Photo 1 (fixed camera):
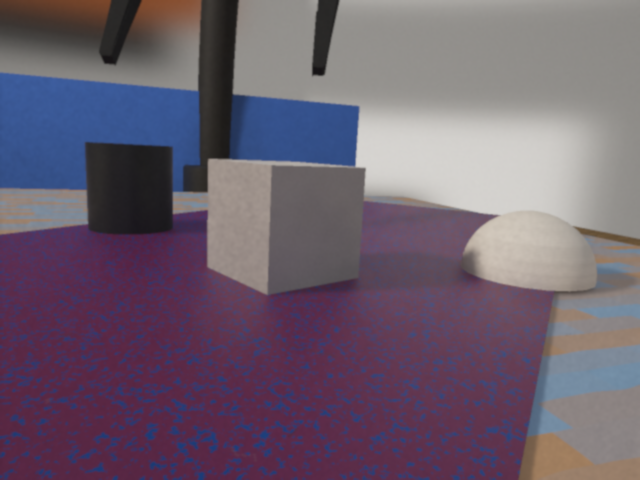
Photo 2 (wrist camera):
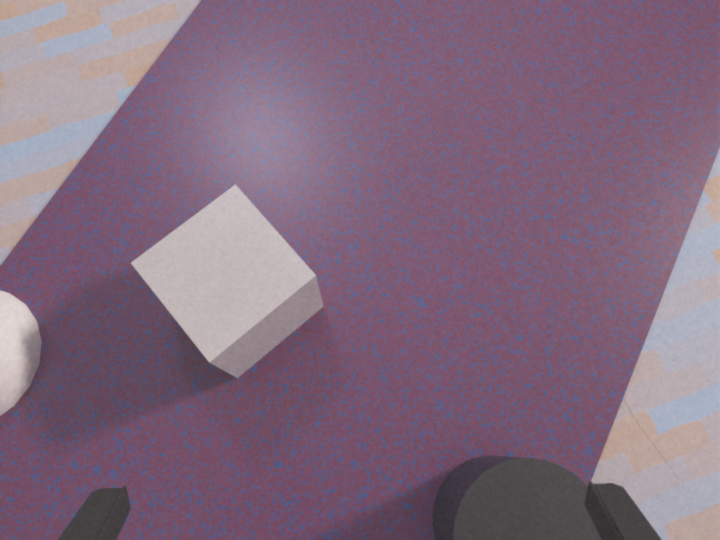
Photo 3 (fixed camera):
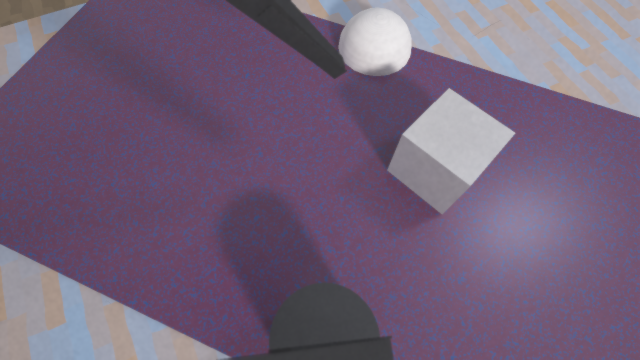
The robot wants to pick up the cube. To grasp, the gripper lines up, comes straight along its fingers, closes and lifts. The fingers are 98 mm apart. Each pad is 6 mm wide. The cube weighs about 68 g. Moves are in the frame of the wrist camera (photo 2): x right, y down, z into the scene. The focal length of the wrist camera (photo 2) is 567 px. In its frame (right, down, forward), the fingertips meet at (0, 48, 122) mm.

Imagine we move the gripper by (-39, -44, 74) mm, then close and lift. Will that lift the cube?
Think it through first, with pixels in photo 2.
Open fingertips: (104, 284) and (388, 282)
Their height above the table: 28 mm
Way in: clear.
The fingers overlap it by 22 mm from their tips.
Width at the pads: 56 mm
Once gripped, the pads press on it about 15° from head-on.
Weight: about 68 g
Center of mass: (236, 286)
The pads can hold that.
Answer: Yes
